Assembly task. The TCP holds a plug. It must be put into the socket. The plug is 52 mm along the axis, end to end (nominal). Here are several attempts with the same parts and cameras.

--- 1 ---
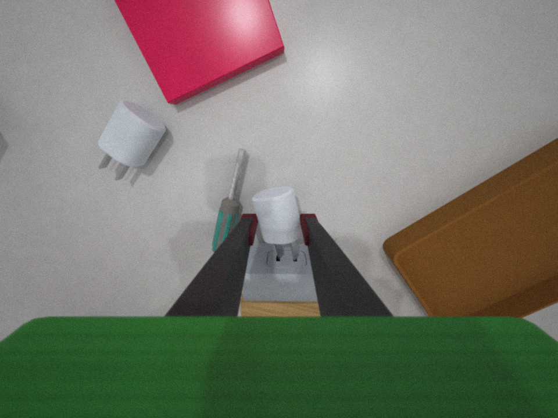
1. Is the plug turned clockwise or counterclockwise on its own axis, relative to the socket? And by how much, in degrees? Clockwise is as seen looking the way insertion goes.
26.6° clockwise
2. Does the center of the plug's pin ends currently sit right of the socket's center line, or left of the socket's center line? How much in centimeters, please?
0.15 cm right
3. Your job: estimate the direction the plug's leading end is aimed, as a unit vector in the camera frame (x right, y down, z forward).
[0.23, 0.91, 0.34]
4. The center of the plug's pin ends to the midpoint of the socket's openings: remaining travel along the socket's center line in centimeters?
0.18 cm

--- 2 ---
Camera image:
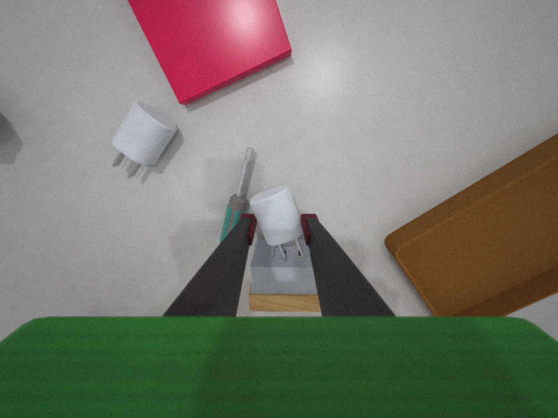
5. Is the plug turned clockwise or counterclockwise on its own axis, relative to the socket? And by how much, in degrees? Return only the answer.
0.8° counterclockwise
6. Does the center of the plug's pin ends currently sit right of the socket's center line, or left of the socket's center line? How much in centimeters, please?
0.12 cm right
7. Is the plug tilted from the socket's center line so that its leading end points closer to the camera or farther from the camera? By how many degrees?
0.2° closer
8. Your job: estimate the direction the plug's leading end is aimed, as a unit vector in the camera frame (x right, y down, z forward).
[0.35, 0.89, 0.30]
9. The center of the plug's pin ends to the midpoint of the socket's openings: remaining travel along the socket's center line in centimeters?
0.28 cm

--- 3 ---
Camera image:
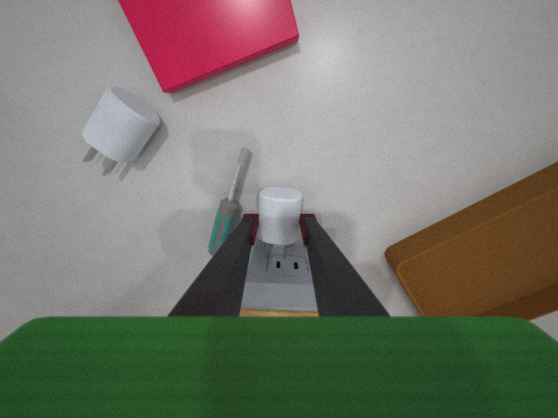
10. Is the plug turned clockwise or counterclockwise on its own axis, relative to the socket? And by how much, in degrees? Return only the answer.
5.4° clockwise
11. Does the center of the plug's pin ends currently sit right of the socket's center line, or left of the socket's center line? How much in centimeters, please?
0.87 cm left
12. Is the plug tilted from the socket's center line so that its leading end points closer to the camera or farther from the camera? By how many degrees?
0.3° farther
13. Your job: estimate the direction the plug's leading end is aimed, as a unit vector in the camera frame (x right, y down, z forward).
[-0.07, 0.91, 0.42]
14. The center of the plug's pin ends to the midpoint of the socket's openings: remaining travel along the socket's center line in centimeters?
0.06 cm

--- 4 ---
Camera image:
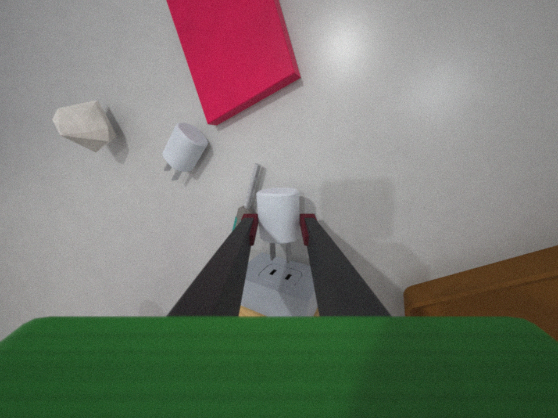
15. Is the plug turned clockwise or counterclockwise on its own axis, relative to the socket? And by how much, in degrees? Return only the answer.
3.0° counterclockwise
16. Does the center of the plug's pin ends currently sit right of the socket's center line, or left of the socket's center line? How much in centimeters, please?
0.01 cm left
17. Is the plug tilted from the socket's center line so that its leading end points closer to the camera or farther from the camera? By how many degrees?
1.0° closer
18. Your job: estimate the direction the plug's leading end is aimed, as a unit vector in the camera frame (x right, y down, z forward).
[0.05, 0.97, 0.26]
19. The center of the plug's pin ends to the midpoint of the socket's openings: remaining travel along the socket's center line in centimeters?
1.22 cm

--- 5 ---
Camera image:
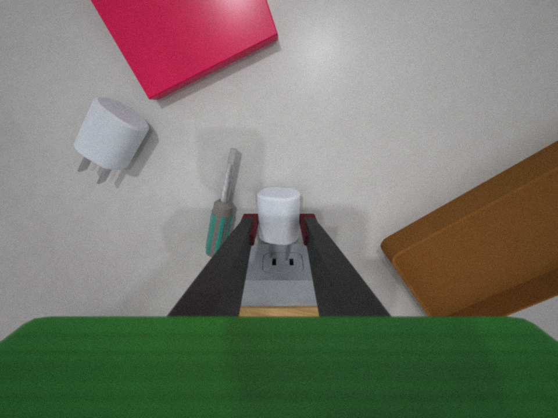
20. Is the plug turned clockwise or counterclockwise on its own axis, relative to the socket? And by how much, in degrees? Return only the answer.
16.3° clockwise
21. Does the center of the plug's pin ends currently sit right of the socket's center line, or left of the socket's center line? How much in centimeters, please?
0.26 cm left
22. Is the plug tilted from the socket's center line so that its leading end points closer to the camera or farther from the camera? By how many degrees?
1.9° closer
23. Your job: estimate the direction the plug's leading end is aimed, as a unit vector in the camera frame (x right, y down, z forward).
[0.01, 0.92, 0.39]
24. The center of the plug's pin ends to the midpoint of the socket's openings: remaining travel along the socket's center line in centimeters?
0.03 cm

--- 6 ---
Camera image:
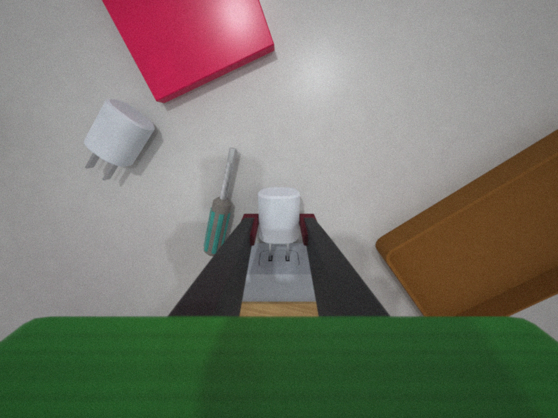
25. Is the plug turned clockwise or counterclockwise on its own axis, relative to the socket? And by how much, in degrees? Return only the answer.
0.0°
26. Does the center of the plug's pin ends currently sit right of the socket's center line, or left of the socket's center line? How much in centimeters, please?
0.00 cm
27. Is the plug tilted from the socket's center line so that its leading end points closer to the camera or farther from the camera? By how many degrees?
0.0°
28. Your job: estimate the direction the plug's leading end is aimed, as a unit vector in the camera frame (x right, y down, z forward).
[0.00, 0.94, 0.35]
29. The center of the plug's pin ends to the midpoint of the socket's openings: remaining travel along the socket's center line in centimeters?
0.02 cm

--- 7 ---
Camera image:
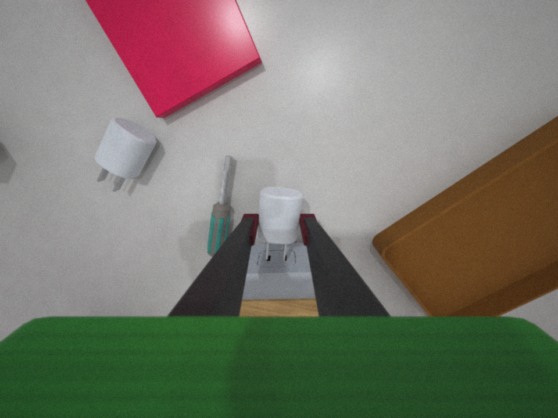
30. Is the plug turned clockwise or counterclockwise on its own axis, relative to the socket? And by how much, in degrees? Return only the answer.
2.0° counterclockwise
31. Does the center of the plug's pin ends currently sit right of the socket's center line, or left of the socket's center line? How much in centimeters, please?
0.11 cm left
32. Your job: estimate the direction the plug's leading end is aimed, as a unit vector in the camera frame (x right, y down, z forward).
[-0.09, 0.93, 0.35]
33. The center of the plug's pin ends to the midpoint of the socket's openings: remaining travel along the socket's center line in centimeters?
0.50 cm

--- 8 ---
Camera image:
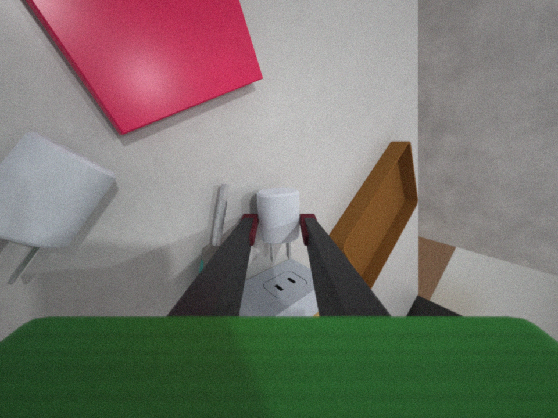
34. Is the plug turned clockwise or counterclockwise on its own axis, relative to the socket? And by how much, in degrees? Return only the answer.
22.3° clockwise
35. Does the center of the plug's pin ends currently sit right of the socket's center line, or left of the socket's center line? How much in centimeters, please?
0.31 cm left
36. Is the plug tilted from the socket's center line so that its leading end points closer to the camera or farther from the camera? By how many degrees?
1.9° closer
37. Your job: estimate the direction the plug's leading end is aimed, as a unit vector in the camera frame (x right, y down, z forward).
[0.04, 0.96, 0.29]
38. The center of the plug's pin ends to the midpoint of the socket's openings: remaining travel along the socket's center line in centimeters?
1.88 cm
